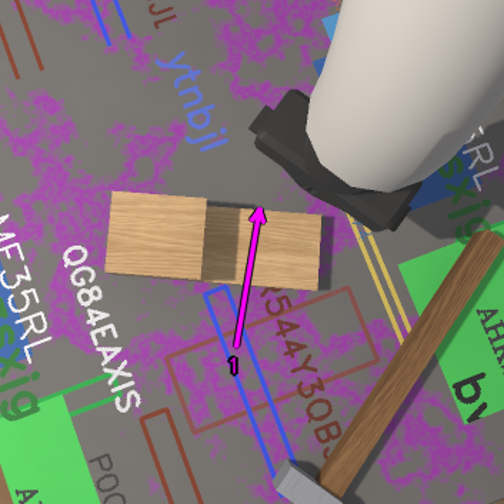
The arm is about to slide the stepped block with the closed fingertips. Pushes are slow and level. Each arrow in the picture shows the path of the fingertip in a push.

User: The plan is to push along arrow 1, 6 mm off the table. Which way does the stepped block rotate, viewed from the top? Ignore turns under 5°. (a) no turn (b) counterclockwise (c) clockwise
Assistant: b
